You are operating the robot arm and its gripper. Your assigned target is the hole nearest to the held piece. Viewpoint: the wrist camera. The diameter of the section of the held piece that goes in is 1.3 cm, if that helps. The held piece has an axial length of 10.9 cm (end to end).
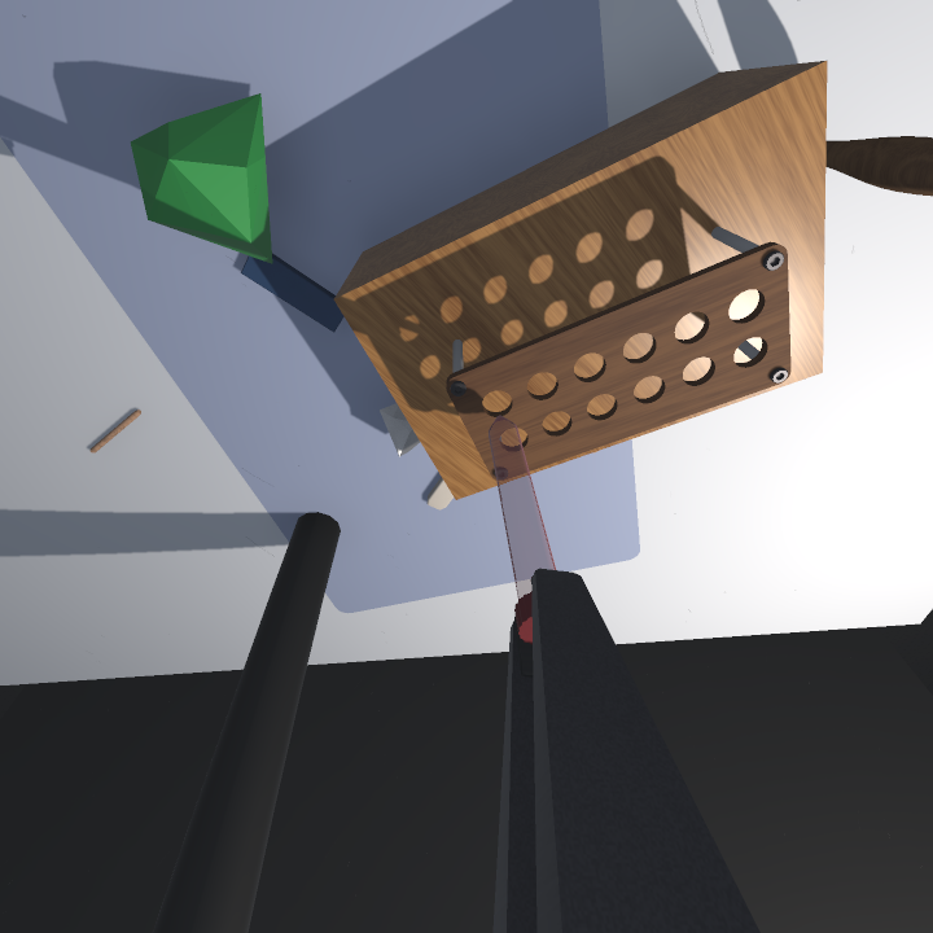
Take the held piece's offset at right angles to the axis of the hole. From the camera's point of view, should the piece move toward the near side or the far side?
Toward the near side.

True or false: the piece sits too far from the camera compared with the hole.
True

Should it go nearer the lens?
Yes

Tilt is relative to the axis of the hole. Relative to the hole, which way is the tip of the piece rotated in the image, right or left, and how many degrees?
Left, 2.5 degrees
